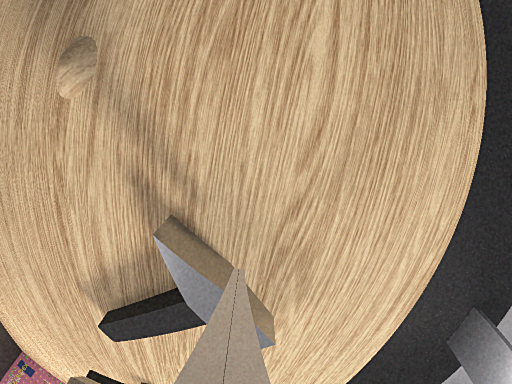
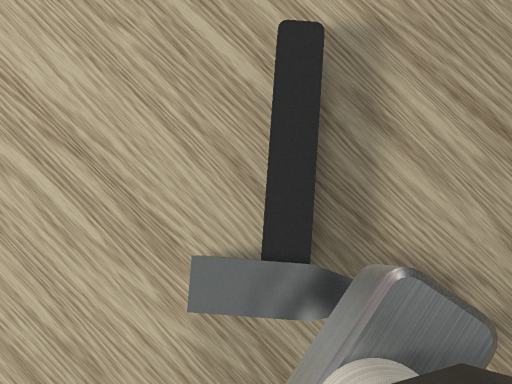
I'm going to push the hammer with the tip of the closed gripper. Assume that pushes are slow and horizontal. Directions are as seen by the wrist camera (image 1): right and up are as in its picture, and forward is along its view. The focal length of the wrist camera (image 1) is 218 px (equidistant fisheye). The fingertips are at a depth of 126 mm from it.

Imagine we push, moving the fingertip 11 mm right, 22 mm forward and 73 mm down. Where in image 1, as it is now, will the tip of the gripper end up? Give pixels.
(256, 341)

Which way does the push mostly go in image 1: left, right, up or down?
down

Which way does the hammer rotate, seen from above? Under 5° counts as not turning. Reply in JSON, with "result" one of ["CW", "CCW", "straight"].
{"result": "CW"}
